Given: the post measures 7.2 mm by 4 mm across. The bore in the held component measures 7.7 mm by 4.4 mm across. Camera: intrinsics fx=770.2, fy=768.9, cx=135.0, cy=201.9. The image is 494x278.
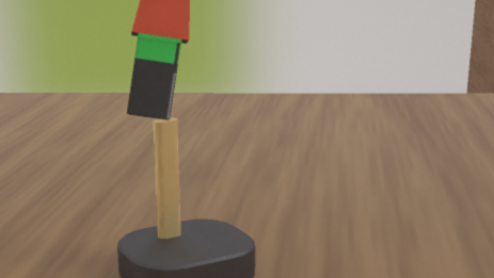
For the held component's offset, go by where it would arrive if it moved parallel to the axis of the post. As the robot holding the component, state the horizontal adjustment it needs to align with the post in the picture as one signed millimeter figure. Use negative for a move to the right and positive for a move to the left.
-4.8 mm
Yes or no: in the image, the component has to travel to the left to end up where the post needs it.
No
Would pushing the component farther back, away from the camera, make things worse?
No
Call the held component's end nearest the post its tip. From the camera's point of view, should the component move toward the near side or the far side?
Toward the far side.
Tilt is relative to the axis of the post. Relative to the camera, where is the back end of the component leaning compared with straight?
Away from the camera
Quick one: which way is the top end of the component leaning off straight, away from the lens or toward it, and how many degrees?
Away from the lens, 13°
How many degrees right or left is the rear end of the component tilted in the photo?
11° right.
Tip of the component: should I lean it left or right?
Right.
